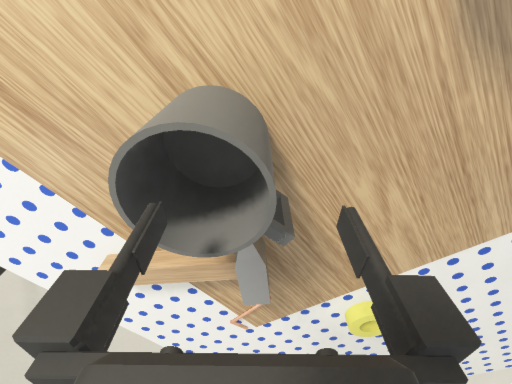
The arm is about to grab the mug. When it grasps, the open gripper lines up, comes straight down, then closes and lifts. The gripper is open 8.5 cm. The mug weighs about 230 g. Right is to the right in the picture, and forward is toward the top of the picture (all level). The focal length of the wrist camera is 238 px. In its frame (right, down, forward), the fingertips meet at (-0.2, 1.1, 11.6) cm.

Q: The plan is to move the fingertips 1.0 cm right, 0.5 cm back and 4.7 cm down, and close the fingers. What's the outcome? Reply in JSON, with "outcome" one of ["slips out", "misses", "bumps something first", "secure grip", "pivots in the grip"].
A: {"outcome": "secure grip"}

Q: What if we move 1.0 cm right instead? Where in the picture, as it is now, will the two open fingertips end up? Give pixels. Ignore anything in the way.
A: (184, 212) and (358, 216)

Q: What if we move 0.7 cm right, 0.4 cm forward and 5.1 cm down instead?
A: (199, 158) and (328, 161)
